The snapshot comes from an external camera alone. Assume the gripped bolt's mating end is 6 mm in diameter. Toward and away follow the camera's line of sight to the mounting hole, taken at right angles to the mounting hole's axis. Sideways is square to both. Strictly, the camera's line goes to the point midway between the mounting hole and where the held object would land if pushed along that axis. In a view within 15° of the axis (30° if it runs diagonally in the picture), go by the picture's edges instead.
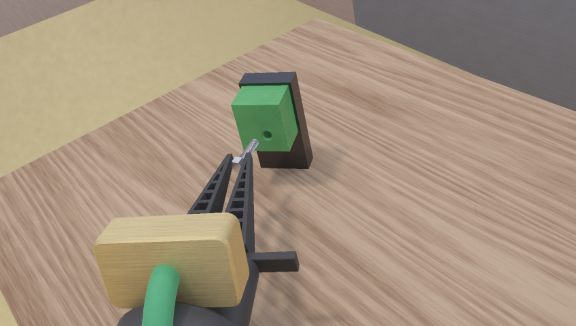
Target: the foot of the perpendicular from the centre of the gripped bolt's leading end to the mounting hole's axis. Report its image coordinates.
(262, 144)
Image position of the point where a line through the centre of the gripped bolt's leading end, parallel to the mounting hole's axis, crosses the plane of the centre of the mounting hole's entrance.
(259, 133)
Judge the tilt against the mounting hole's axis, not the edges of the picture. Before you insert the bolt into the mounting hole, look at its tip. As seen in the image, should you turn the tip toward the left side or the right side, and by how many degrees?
The left side, 7 degrees
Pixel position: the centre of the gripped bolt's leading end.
(255, 142)
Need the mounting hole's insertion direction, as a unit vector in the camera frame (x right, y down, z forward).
[0.26, -0.62, 0.74]
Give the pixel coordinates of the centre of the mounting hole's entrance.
(266, 135)
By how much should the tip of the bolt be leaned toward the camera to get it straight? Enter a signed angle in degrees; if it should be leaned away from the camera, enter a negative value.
-5°
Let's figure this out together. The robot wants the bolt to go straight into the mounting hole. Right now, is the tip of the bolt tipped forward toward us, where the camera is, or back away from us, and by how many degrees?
Forward toward us, 5 degrees.
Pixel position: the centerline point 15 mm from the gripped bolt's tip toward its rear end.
(246, 154)
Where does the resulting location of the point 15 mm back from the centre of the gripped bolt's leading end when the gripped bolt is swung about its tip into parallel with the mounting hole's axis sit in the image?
(248, 154)
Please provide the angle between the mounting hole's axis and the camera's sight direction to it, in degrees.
41
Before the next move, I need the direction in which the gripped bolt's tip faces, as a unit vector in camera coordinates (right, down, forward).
[0.40, -0.61, 0.68]
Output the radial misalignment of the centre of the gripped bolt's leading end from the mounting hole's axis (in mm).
5.8
